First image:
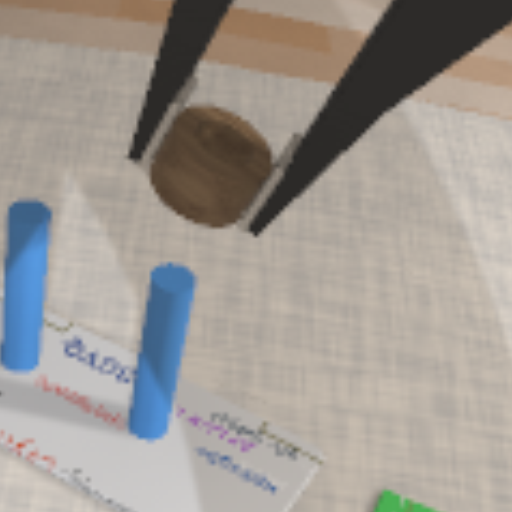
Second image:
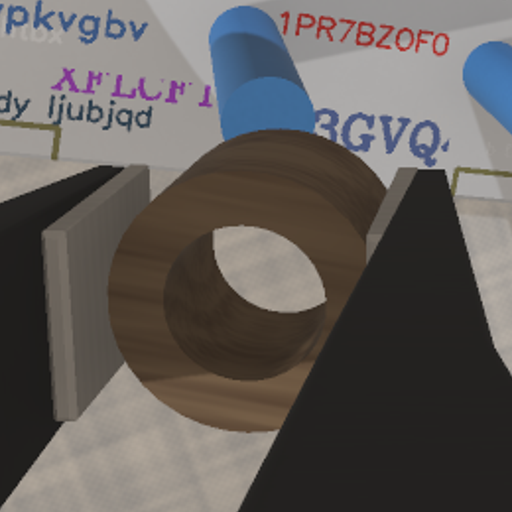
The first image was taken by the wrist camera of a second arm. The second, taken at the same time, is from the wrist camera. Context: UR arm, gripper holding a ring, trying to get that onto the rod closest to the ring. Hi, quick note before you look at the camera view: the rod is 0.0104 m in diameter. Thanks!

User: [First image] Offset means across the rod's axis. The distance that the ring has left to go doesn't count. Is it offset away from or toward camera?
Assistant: Away
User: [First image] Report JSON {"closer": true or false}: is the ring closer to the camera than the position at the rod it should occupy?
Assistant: {"closer": false}
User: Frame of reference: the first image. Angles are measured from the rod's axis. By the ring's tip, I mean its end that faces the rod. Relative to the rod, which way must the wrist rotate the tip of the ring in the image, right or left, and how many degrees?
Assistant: Right, 17 degrees
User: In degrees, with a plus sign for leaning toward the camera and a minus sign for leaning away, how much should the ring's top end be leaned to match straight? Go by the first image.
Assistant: -6°
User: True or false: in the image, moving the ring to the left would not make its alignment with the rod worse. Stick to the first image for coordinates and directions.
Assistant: True
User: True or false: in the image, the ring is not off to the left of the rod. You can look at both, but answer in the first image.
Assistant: True
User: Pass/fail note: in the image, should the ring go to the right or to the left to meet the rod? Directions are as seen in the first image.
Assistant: To the left
